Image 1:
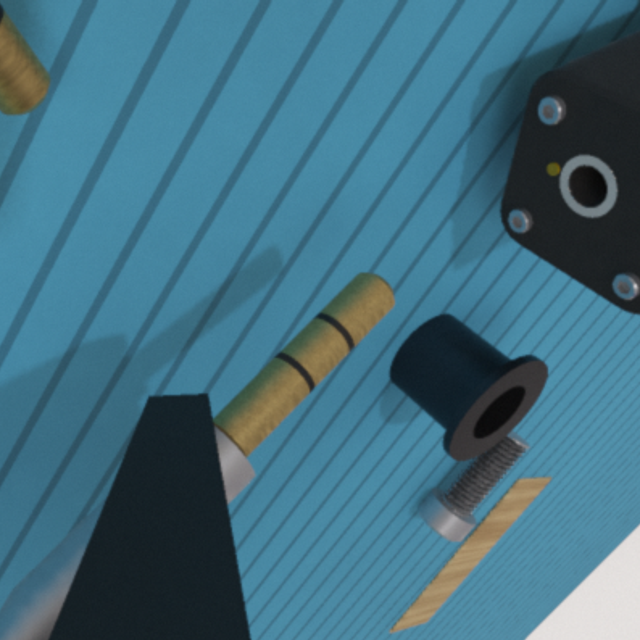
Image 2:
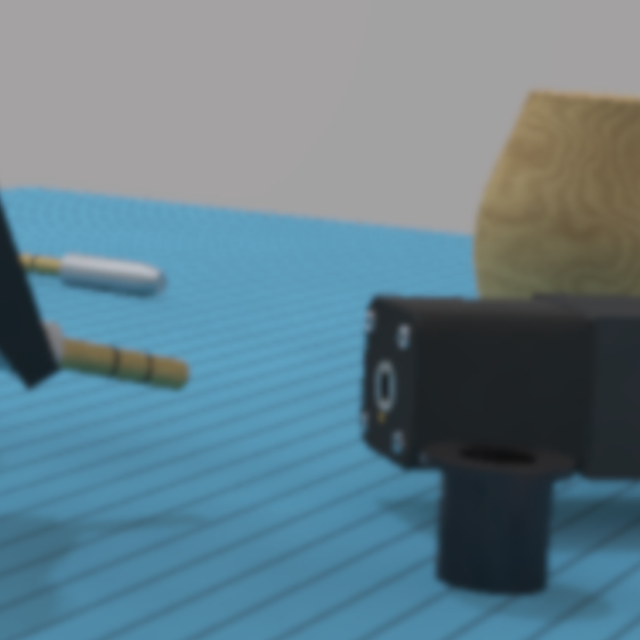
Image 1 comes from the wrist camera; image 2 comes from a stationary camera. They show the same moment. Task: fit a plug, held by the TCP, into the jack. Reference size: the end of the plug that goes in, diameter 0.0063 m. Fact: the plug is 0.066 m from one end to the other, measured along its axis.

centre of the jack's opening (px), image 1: (587, 186)
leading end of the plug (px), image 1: (379, 286)
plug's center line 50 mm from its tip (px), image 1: (103, 565)
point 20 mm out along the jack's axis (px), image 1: (489, 238)
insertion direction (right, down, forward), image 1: [0.85, -0.44, 0.29]
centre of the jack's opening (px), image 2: (385, 386)
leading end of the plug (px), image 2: (184, 376)
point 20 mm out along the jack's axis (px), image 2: (289, 384)
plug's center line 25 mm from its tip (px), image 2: (72, 355)
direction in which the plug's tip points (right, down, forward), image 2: [0.87, 0.24, 0.43]
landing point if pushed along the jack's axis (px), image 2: (380, 380)
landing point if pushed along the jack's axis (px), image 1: (596, 173)
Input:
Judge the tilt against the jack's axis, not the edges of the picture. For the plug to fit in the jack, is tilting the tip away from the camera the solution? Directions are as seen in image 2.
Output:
No
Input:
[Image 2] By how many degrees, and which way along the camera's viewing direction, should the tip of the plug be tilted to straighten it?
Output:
14° toward the camera
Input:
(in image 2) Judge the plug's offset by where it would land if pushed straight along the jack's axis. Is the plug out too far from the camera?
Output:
Yes
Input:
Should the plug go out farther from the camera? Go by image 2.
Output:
No
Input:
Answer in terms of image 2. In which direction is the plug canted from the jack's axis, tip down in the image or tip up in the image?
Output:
down
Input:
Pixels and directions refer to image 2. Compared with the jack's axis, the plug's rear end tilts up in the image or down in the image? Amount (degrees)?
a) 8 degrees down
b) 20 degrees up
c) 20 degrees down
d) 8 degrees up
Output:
d
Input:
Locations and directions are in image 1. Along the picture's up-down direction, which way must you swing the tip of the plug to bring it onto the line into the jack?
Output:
Downward
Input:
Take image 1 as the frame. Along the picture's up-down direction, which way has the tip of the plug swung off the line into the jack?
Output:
Upward
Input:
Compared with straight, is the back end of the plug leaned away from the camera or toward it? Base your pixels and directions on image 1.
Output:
Away from the camera
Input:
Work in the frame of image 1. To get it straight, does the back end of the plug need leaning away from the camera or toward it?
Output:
Toward the camera
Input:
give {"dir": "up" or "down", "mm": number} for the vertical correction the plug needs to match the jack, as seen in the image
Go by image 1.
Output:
{"dir": "down", "mm": 1}
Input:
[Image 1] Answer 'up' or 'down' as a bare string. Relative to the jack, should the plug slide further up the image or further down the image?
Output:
down
